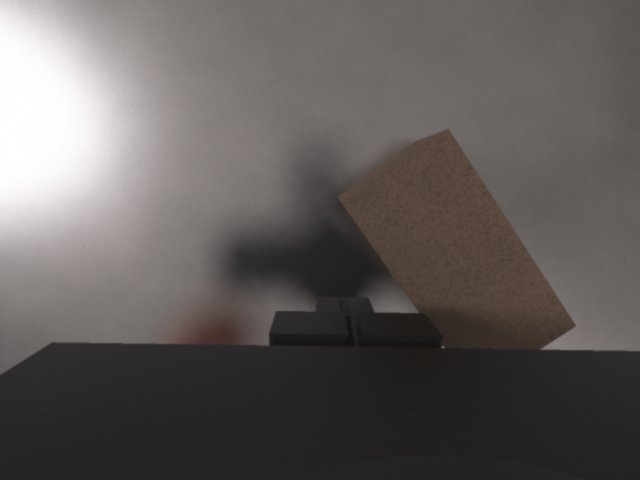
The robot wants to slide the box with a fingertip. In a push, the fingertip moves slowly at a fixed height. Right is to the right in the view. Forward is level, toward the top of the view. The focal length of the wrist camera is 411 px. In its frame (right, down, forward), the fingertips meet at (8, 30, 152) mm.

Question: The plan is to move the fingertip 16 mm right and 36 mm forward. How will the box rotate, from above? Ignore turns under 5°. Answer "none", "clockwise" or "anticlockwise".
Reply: clockwise

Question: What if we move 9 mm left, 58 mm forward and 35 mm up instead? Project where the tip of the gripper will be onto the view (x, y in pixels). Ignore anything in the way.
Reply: (317, 159)

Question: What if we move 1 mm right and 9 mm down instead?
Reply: (342, 313)

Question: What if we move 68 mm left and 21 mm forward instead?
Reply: (153, 265)
